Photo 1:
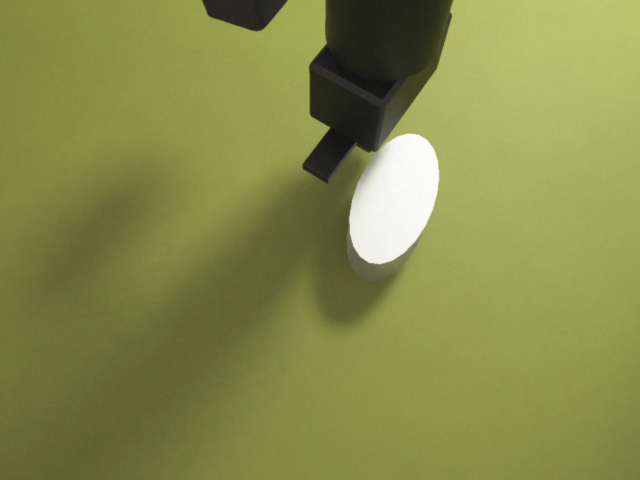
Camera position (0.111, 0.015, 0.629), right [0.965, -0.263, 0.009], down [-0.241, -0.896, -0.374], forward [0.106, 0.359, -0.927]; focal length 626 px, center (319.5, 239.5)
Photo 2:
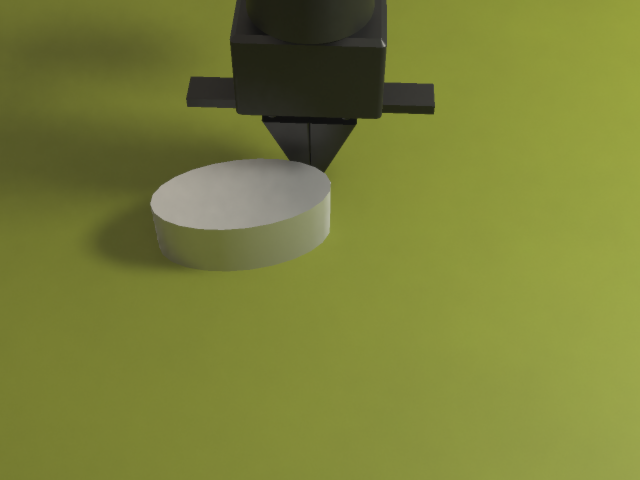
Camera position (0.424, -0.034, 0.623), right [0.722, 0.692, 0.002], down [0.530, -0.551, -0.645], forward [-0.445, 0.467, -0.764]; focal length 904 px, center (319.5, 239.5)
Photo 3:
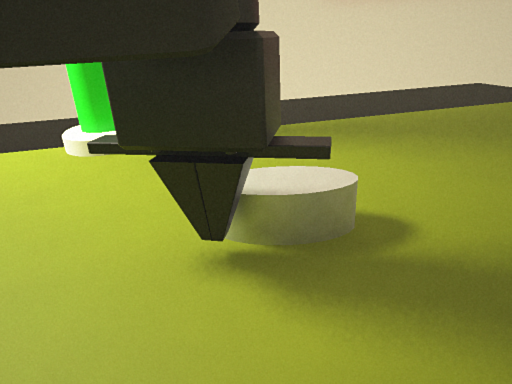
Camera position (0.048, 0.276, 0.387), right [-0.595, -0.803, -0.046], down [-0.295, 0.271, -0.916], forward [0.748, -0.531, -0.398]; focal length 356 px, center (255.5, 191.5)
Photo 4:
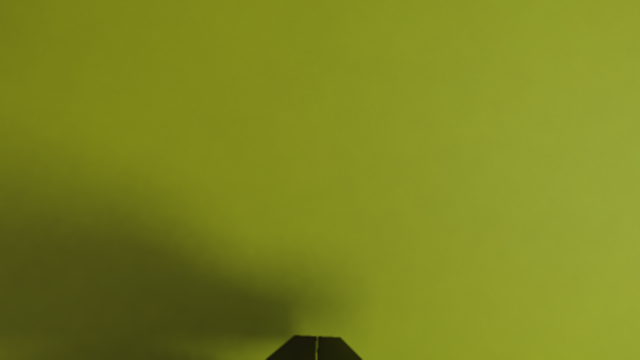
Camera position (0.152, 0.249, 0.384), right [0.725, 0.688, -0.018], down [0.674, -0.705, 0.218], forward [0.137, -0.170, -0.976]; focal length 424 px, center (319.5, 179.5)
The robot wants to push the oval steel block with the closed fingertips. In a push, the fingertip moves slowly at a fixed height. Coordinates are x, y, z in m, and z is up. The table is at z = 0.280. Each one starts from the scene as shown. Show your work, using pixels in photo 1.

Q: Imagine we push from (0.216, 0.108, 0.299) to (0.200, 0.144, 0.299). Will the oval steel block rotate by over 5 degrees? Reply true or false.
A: Center of mass: (391, 207)
Path: (452, 265) to (404, 215)
Looking along the push, its line passes 0.001 m right of the center of mass.
That leaves almost no lever to turn it.
Answer: false

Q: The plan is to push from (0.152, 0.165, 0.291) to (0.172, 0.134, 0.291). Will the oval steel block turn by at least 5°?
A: Center of mass: (391, 207)
Path: (315, 208) to (361, 247)
Looking along the push, its line passes 0.030 m right of the center of mass.
Pushing on the right turns it counterclockwise.
Answer: Yes.

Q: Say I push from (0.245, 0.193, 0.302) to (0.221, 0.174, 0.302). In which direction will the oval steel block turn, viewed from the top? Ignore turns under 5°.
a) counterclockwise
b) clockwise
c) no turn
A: Center of mass: (391, 207)
Path: (449, 125) to (423, 160)
The line of the push goes through the center of mass.
That leaves almost no lever to turn it.
Answer: c
